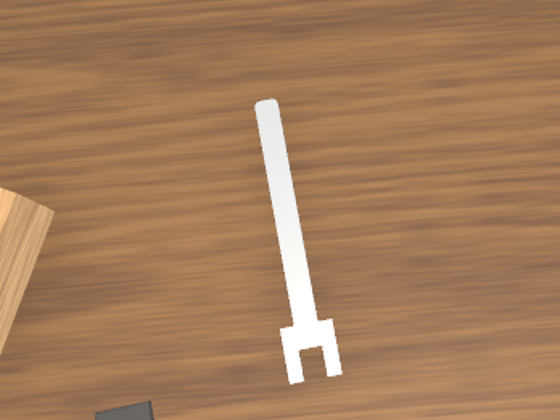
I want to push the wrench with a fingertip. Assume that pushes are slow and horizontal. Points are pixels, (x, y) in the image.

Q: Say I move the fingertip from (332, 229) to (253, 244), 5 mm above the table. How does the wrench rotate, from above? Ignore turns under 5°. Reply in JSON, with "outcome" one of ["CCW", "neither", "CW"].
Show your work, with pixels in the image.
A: In the image, it goes mostly left.
The center of mass is at (292, 250).
The push's line passes above the center of mass.
Pushing left, above the center of mass, turns it counterclockwise.
Answer: {"outcome": "CCW"}
